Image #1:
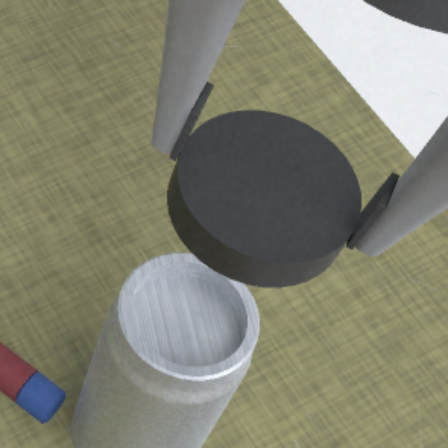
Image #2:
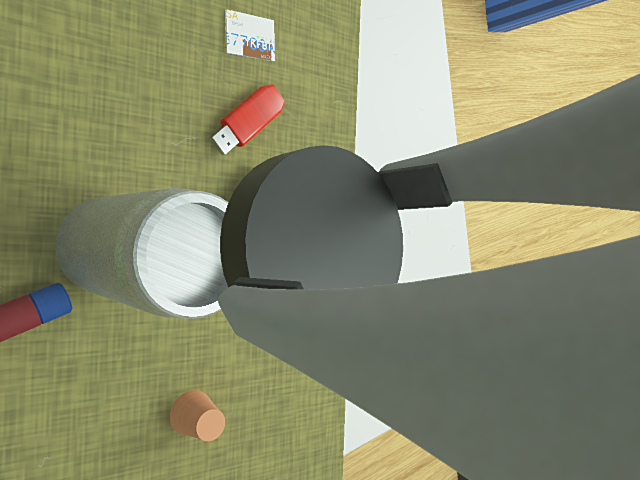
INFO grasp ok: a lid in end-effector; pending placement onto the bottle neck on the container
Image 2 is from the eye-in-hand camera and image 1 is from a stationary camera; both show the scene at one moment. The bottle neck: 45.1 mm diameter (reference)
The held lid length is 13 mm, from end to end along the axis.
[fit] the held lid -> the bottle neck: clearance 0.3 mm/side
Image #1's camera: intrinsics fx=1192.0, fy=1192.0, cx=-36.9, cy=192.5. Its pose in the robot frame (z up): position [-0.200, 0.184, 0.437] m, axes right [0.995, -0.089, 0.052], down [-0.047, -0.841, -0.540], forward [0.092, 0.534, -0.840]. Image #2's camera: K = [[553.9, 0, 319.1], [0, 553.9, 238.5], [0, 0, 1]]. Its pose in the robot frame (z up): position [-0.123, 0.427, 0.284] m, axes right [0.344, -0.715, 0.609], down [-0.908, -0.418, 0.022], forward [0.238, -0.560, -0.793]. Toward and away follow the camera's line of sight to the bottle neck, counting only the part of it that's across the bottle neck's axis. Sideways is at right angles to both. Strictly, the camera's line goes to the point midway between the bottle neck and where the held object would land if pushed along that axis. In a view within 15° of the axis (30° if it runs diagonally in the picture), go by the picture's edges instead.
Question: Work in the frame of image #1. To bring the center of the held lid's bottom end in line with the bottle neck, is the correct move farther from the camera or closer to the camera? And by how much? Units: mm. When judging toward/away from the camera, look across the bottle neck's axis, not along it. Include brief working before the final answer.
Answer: Image #1: leading end at (255, 210), bottle neck at (189, 313)
Image #2: leading end at (303, 245), bottle neck at (197, 254)
Let g be the gap along the axis, d the offset away from image #1's camera, and s the offset to the right in image #1
s ≈ 4.4 mm
In image #1 it looks 33.2 mm out along the axis: 0.5 g + 0.87 d - 0.01 s = 33.2
In image #2 it looks 27.0 mm out along the axis: 0.43 g - 0.56 d + 0.71 s = 27.0
Solving: g = 60.2 mm, d = 3.6 mm
Final answer: closer, 3.6 mm

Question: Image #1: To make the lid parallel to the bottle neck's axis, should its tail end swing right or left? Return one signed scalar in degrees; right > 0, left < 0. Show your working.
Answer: Leading end at (255, 210)
10 mm back along its center line: (266, 189)
If it were straight, that would be at (265, 190)
The difference has a component of 0.5 px right
At about 3.84 px/mm, that's 0.5 / 3.84 = 0.1 mm
Its tail end leans asin(0.1 / 10) = 1° that way, so its leading end points left
Final answer: -1

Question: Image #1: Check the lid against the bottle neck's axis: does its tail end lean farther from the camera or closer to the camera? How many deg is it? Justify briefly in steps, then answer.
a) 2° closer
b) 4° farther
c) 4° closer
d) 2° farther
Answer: If it were straight, the lid would be seen about 36° from end-on
It's seen about 38° from end-on
Its tail end leans 38 - 36 = 2° farther from the camera, so its leading end points closer to the camera
Final answer: d
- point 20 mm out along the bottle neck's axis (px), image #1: (203, 282)
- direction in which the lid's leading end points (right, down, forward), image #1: [-0.08, 0.56, 0.82]
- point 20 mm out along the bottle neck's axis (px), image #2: (224, 257)
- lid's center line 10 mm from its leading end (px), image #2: (325, 244)
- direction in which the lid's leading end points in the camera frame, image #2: [-0.60, 0.02, 0.80]
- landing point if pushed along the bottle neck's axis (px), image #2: (203, 239)
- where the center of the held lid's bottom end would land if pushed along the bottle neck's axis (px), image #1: (206, 310)

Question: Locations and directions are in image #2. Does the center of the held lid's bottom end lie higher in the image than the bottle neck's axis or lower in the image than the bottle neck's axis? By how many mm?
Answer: higher, 5.4 mm

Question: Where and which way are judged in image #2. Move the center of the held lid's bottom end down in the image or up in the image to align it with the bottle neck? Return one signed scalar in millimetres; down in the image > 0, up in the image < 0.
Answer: 5.4
